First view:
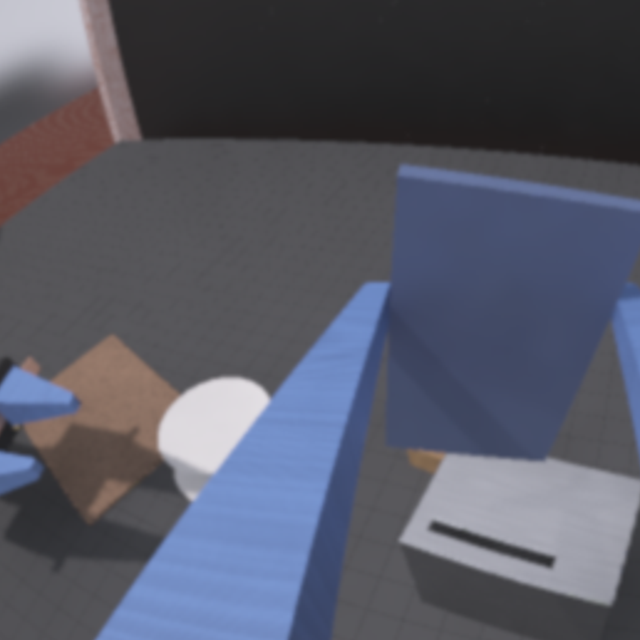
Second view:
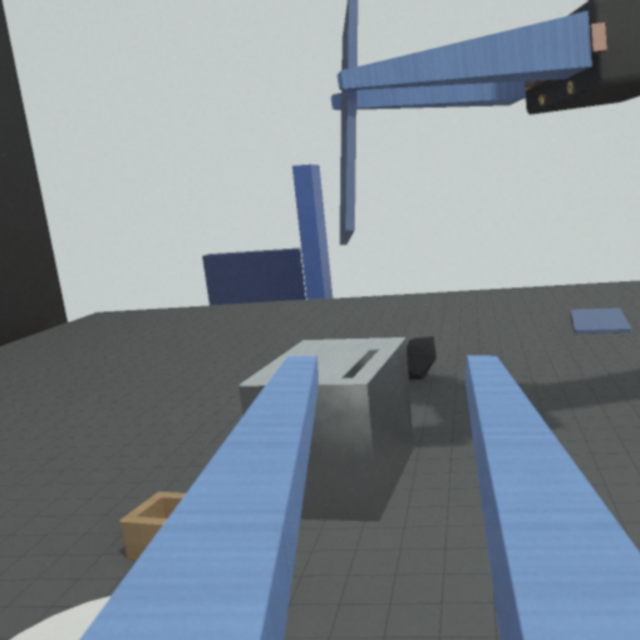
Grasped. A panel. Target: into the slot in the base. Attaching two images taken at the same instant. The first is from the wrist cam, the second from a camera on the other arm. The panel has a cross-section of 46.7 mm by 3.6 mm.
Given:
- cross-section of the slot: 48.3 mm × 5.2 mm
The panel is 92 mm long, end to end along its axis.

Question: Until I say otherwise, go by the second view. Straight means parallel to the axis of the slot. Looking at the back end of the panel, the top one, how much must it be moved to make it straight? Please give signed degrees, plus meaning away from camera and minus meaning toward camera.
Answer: -12°
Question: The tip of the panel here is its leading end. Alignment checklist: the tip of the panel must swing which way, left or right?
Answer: right
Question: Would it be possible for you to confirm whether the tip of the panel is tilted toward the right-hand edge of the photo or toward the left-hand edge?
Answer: It is tilted toward the left-hand edge.
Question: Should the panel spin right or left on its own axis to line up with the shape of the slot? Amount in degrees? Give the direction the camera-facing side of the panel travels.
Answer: 20° left
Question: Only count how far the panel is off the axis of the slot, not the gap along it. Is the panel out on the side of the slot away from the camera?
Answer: No
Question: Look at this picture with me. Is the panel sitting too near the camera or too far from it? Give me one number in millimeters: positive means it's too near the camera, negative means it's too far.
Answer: +4.9 mm
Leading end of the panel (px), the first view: (465, 450)
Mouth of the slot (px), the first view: (490, 543)
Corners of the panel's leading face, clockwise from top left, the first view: (386, 436), (543, 452), (544, 462), (385, 446)
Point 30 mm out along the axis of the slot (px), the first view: (486, 500)
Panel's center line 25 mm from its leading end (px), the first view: (477, 403)
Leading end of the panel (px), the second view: (346, 238)
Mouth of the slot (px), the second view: (361, 362)
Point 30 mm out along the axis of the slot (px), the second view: (355, 296)
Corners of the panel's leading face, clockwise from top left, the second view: (345, 230), (355, 231), (347, 245), (339, 245)
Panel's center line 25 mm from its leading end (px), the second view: (347, 178)
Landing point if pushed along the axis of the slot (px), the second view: (358, 365)
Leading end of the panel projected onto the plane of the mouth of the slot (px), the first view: (476, 539)
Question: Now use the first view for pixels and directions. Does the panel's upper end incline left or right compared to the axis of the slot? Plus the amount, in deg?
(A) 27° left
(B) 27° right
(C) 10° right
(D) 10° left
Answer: C
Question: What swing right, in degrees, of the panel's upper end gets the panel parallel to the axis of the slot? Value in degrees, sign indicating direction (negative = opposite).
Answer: -10
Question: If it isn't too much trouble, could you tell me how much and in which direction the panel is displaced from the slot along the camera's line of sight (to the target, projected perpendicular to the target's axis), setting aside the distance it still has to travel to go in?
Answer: 2.2 mm away from the camera
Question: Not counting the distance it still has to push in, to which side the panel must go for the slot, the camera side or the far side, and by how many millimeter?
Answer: To the camera side, 2.2 mm.
